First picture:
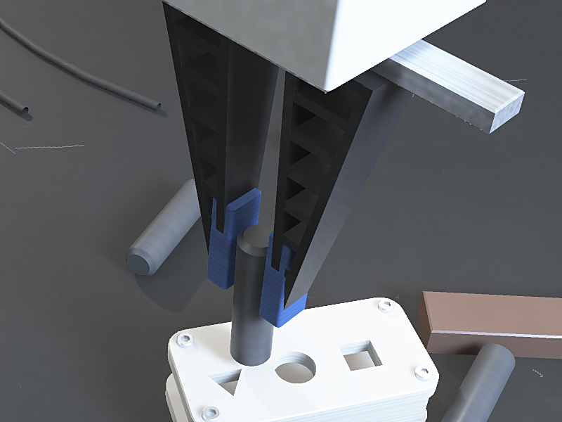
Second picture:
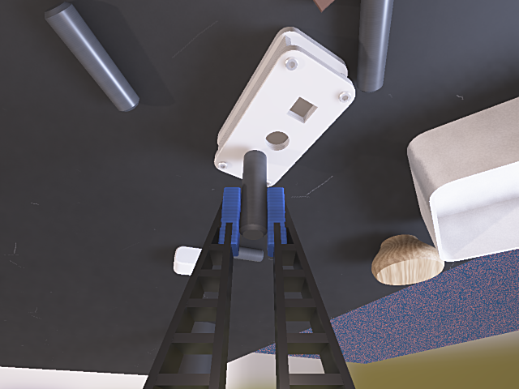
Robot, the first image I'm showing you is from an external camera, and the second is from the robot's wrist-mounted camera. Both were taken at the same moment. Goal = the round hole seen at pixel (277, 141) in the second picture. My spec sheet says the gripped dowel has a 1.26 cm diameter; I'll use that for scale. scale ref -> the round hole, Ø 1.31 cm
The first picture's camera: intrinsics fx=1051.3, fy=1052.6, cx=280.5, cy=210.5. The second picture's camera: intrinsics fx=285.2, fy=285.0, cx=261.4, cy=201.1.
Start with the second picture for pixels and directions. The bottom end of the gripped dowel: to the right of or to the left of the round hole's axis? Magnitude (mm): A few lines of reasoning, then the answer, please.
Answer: Leading end at [255, 156], round hole at [277, 141]
Gap along the axis ≈ 2.8 mm
Pushed straight in, it lands at [255, 152]
Its miss has a component of 21.9 px to the left
Scale that way ≈ 1.85 px/mm
Offset = 21.9 / 1.85 = 11.8 mm
Final answer: Left, 11.8 mm

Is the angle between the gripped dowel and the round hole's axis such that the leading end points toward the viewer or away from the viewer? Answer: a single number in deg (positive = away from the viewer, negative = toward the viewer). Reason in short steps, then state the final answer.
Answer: If it were straight, the gripped dowel would be seen about 43° from end-on
It's seen about 45° from end-on
Its tail end leans 45 - 43 = 2° away from the viewer, so its leading end points toward the viewer
Final answer: -2

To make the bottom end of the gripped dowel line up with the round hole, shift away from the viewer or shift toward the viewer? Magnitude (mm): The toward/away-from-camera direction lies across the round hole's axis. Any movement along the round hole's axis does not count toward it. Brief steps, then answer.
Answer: The second picture: leading end at [255, 156], round hole at [277, 141]
The first picture: leading end at [250, 354], round hole at [295, 367]
Let g be the gap along the axis, d the offset away from the second picture's camera, and s the offset to the right in the second picture
s ≈ -11.9 mm
In the second picture it looks 7.2 mm out along the axis: 0.64 g + 0.77 d + 0.05 s = 7.2
In the first picture it looks 1.6 mm out along the axis: 0.67 g - 0.63 d - 0.39 s = 1.6
Solving: g = 2.8 mm, d = 7.8 mm
Final answer: Toward, 7.8 mm

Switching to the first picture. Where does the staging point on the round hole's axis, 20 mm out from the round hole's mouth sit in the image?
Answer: [303, 321]

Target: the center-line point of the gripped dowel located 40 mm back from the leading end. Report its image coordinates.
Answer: [258, 259]

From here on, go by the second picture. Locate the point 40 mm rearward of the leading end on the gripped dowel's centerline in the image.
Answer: [253, 217]

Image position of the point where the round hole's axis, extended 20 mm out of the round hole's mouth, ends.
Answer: [278, 168]

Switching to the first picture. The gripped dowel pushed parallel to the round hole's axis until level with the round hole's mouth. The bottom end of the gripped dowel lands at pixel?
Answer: [249, 360]
